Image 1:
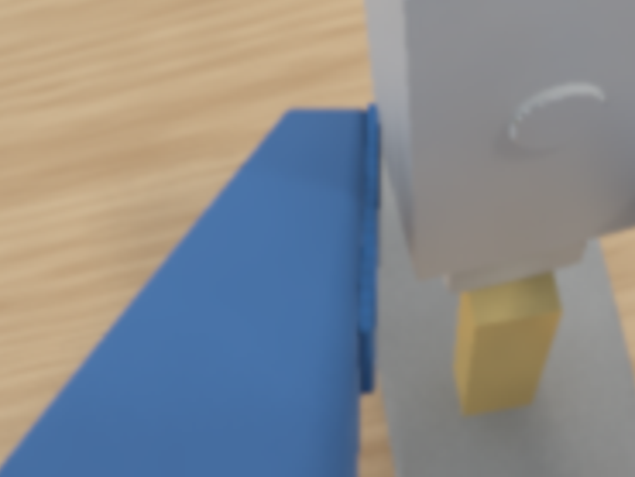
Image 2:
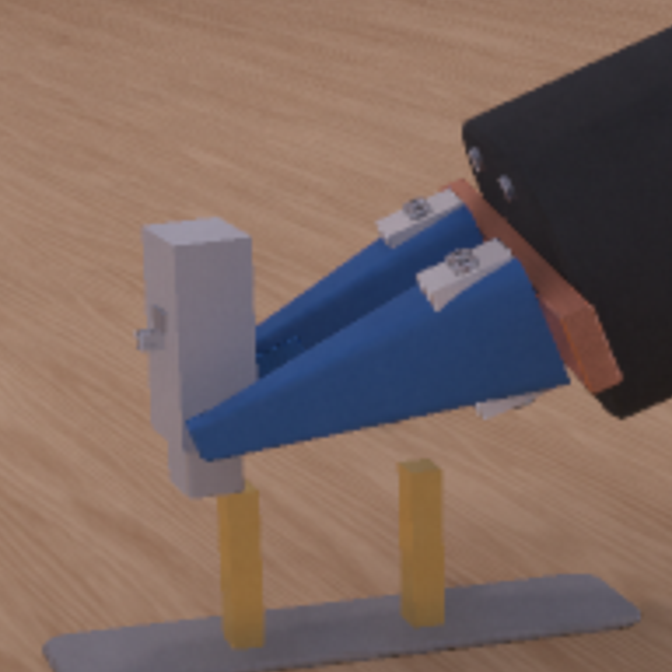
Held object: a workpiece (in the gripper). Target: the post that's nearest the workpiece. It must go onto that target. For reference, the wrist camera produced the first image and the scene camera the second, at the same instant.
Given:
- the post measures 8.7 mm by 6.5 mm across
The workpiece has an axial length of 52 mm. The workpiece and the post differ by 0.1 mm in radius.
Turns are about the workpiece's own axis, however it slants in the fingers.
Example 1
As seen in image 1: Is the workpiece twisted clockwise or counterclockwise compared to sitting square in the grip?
counterclockwise

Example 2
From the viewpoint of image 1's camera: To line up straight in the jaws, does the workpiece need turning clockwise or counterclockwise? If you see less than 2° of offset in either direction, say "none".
clockwise

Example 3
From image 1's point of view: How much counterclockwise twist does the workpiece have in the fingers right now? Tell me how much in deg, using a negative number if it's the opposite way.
+14
